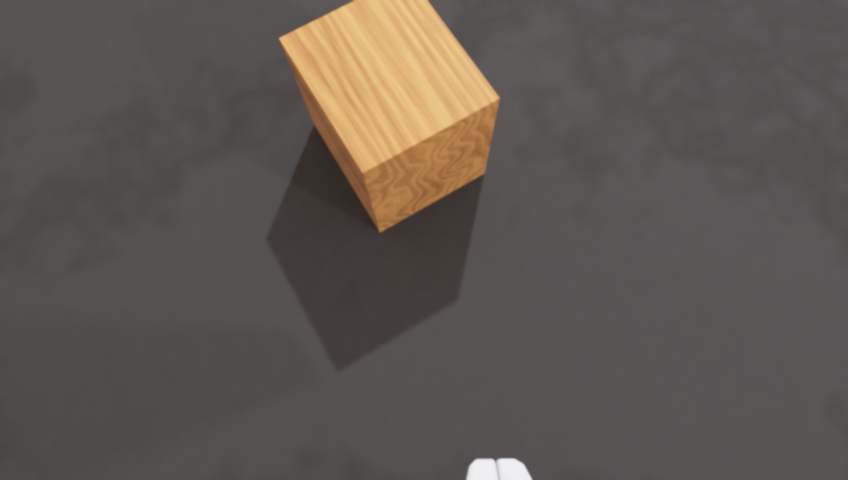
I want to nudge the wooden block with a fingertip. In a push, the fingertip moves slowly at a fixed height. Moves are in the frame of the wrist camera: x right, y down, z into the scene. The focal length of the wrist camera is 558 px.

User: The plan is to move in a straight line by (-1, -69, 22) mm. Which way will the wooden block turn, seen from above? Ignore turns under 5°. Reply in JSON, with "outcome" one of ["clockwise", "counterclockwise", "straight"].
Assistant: {"outcome": "counterclockwise"}

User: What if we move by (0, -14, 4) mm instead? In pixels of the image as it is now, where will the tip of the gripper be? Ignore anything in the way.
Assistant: (492, 384)

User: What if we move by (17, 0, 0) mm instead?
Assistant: (597, 474)

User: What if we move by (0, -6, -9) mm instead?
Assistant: (502, 458)

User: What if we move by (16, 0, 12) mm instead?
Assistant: (569, 448)
